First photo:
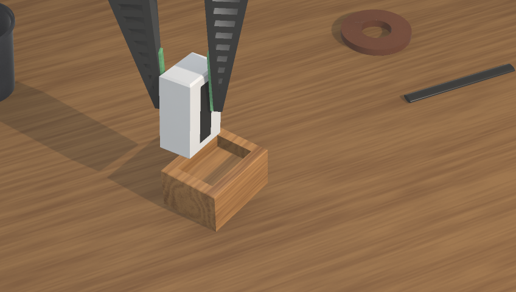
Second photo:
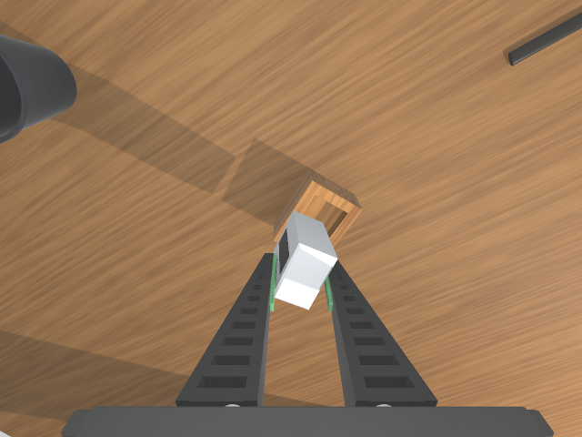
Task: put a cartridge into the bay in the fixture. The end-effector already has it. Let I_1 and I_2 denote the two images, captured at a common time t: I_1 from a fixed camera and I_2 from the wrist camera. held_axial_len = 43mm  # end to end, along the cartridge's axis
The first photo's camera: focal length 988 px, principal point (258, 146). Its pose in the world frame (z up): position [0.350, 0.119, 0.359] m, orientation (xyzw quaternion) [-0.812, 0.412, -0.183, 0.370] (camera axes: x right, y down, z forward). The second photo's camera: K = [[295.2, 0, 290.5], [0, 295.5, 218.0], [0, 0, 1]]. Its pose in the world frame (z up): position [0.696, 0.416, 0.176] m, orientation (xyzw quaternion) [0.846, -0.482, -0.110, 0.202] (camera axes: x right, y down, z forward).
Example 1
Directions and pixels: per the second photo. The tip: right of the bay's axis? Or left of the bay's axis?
Left
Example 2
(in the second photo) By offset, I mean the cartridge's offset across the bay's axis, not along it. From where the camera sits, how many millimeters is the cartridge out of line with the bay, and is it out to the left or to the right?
11.8 mm, to the left
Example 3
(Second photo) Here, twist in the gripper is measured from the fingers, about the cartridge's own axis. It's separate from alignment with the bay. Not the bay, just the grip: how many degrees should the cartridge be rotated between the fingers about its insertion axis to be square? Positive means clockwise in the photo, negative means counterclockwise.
-24.9°
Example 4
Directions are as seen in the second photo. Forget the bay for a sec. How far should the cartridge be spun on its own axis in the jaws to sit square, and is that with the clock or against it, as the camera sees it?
24.9 degrees against the clock
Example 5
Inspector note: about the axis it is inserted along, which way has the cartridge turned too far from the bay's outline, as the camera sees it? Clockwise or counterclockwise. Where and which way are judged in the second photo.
counterclockwise
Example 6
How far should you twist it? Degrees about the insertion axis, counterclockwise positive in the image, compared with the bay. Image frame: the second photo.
-5.7
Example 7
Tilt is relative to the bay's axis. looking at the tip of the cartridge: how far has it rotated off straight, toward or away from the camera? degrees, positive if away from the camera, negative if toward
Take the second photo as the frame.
+5.9°
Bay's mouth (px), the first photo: (214, 159)
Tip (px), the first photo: (190, 141)
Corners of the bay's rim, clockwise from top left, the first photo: (177, 168), (217, 134), (251, 151), (212, 186)
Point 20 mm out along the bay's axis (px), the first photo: (213, 129)
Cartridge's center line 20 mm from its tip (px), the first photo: (190, 107)
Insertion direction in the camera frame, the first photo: [0.01, 0.75, 0.66]
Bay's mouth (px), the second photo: (316, 225)
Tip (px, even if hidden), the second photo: (297, 237)
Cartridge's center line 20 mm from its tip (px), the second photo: (299, 254)
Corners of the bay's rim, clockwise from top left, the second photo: (315, 194), (348, 213), (317, 253), (286, 237)
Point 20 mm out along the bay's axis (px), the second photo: (319, 243)
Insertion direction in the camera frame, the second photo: [-0.01, -0.45, 0.89]
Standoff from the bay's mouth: 1.21 cm
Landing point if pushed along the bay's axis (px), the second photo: (296, 226)
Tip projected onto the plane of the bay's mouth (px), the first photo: (191, 159)
